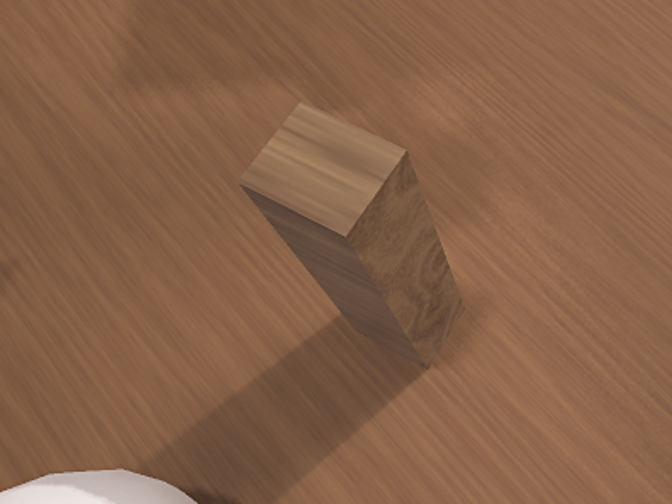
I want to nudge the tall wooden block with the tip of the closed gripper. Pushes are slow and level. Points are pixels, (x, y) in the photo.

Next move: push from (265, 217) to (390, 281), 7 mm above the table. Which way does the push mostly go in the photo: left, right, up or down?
right

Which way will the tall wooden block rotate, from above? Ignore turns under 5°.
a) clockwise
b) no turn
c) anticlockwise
a
